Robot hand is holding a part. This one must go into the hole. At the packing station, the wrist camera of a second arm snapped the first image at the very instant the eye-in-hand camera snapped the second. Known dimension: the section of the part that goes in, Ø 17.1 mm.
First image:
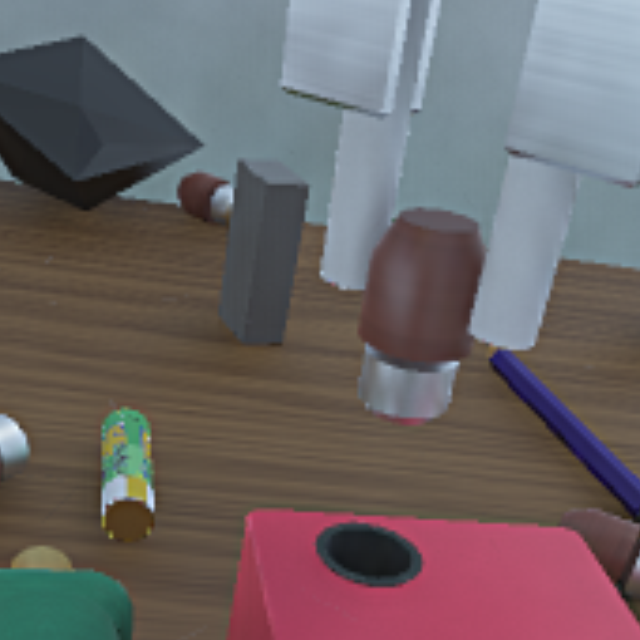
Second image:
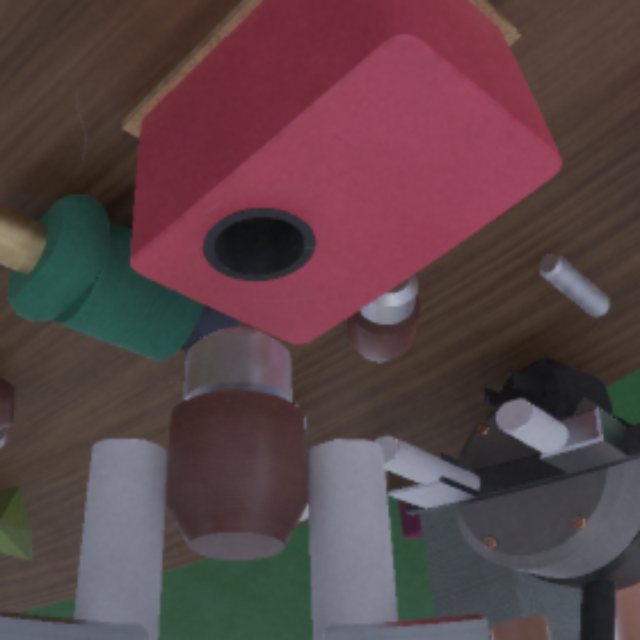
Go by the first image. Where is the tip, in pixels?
(400, 410)
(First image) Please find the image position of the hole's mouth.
(369, 552)
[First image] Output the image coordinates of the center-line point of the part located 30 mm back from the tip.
(433, 249)
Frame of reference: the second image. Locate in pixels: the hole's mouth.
(259, 247)
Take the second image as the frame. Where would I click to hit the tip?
(238, 347)
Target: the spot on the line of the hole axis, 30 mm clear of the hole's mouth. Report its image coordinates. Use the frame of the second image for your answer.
(269, 381)
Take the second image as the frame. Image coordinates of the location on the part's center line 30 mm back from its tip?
(236, 516)
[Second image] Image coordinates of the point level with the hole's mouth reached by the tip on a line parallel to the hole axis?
(233, 225)
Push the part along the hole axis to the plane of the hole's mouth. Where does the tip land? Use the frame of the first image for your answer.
(368, 530)
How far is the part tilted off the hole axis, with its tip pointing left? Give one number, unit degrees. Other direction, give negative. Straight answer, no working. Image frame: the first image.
-3
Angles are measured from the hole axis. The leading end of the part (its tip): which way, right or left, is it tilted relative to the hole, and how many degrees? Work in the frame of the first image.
Right, 3°
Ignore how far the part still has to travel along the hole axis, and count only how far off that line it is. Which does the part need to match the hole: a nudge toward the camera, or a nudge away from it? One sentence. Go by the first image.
It needs a nudge toward the camera.
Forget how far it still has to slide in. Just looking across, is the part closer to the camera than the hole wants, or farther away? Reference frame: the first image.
farther away
